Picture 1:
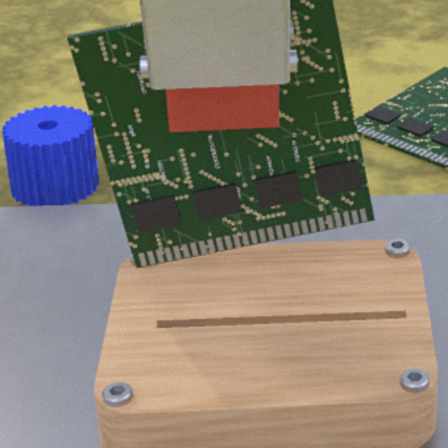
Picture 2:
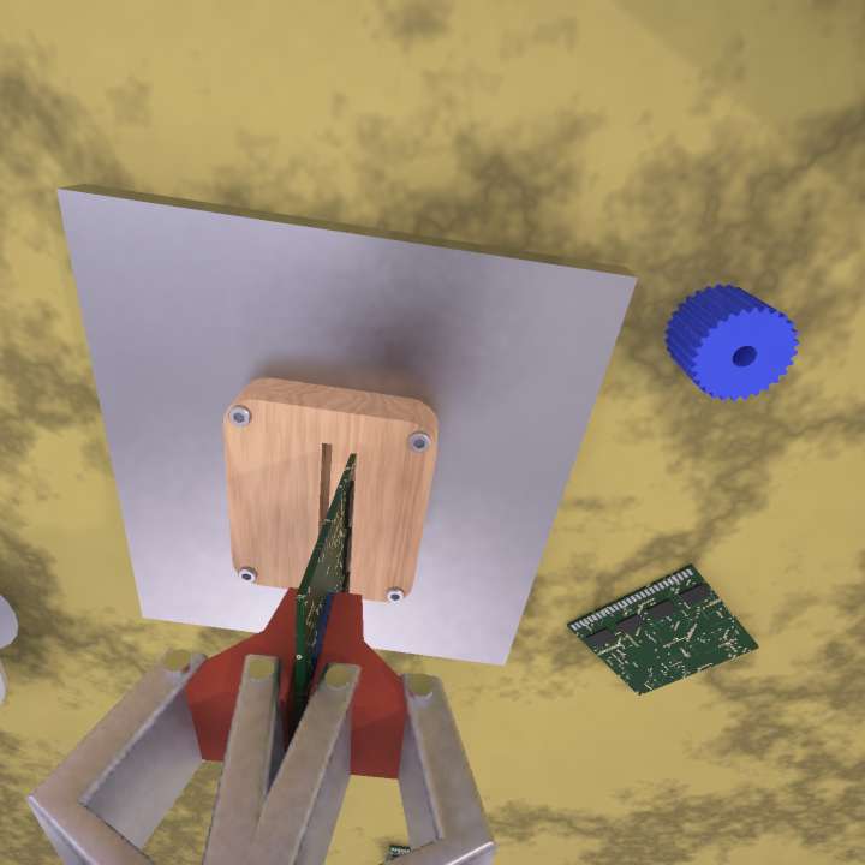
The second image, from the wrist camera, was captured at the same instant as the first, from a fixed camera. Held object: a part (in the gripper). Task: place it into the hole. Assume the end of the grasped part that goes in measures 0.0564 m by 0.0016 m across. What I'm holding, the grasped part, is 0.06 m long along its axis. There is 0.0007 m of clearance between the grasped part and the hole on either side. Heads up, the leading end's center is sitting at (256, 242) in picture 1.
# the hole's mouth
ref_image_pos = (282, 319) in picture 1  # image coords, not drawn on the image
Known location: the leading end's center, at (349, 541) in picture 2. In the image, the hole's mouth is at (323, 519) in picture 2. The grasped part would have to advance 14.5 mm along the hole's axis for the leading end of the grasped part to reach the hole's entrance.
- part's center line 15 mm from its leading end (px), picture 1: (243, 189)
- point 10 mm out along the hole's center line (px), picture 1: (281, 284)
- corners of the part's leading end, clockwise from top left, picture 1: (140, 264), (370, 218), (371, 221), (139, 268)
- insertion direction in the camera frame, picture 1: [-0.03, 0.89, 0.45]
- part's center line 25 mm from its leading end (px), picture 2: (333, 597)
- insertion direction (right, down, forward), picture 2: [0.05, -0.51, 0.86]
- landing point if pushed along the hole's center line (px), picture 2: (357, 510)
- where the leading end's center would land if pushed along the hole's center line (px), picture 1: (258, 293)

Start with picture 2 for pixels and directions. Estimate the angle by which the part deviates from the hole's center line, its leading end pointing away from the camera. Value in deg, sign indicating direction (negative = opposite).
9

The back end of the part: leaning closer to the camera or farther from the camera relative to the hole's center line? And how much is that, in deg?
9° closer

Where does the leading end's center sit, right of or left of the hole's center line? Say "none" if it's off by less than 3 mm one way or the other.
right

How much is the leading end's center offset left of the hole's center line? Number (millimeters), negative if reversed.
-9

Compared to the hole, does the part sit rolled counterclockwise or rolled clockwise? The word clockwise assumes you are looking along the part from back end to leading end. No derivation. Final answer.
counterclockwise

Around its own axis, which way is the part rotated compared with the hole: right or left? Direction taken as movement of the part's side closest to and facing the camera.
left

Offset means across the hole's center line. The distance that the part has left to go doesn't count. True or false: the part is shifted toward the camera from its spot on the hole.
True

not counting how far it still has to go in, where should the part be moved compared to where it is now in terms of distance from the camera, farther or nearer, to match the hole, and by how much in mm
farther, 7 mm
